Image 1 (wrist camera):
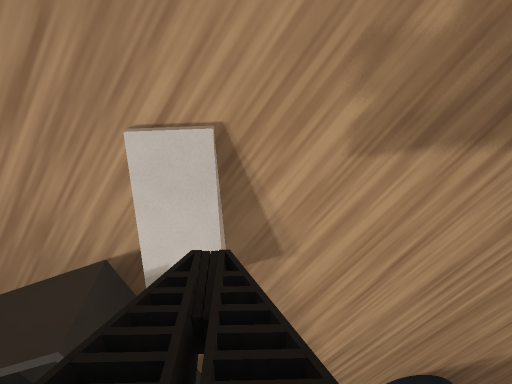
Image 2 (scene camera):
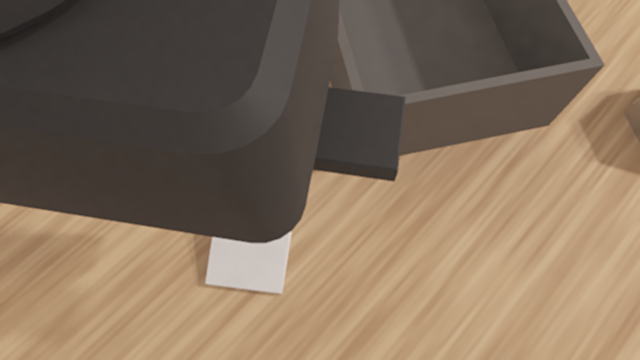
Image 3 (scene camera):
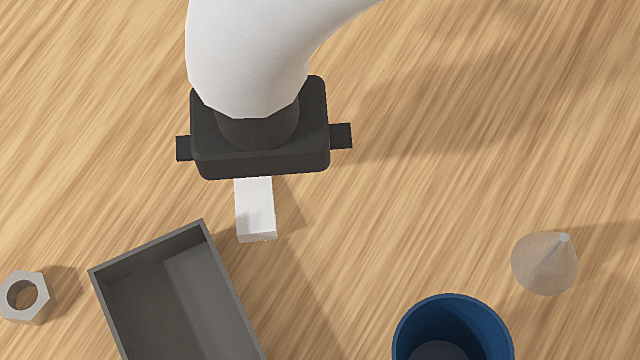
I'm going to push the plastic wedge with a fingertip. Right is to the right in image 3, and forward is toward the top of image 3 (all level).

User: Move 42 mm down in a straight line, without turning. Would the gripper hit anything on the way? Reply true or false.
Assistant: true
